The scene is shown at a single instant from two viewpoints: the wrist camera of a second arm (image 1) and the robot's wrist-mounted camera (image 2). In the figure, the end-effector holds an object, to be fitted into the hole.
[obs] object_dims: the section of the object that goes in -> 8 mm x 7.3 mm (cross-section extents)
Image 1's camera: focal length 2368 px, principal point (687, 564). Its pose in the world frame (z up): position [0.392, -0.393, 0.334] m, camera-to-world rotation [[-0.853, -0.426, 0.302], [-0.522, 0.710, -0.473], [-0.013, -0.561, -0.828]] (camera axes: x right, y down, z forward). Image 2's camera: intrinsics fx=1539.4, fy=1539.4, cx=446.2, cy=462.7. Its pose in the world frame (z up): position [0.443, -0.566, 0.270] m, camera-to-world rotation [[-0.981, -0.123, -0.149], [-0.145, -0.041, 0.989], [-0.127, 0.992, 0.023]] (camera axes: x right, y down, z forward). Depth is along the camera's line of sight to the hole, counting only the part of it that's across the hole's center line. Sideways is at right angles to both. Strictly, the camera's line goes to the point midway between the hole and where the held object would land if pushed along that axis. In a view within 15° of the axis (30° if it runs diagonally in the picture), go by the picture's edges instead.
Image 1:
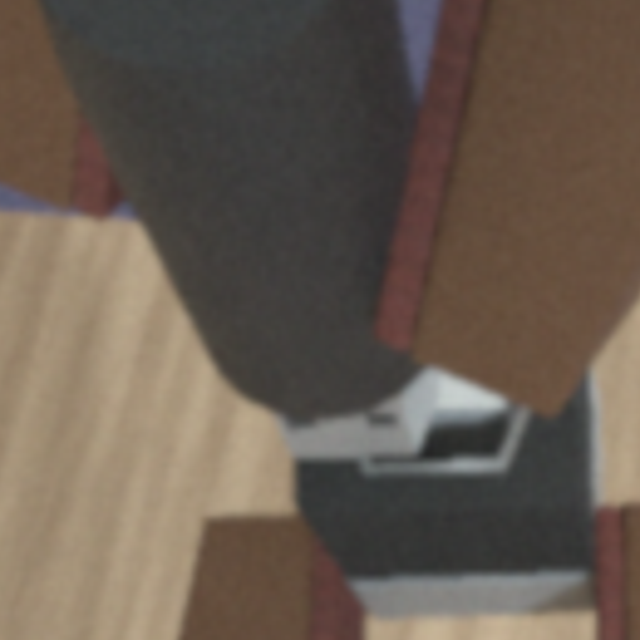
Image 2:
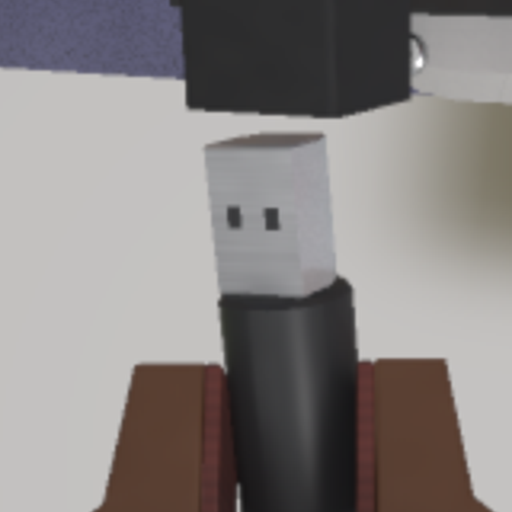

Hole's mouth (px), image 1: (435, 382)
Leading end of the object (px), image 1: (354, 382)
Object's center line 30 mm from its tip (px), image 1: (261, 106)
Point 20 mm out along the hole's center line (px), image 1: (371, 222)
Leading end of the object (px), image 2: (271, 138)
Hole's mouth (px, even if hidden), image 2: (301, 104)
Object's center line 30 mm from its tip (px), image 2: (304, 493)
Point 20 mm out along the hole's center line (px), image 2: (311, 353)
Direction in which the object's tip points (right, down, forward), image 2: [-0.06, -0.94, -0.33]
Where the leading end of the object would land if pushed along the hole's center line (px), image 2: (269, 100)
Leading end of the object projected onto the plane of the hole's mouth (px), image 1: (363, 401)
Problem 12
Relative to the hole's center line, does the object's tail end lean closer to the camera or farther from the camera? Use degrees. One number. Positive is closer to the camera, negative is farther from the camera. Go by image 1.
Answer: 1
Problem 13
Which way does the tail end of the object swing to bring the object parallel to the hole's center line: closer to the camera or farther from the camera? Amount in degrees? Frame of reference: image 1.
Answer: Farther, 1°
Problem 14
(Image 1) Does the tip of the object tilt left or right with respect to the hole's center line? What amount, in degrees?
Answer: Left, 3°
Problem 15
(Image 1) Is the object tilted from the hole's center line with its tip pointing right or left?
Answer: Left
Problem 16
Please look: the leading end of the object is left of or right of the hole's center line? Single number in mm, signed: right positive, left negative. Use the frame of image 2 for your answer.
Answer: -2.4
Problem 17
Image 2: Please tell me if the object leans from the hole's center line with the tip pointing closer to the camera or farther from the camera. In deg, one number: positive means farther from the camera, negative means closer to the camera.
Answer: 1
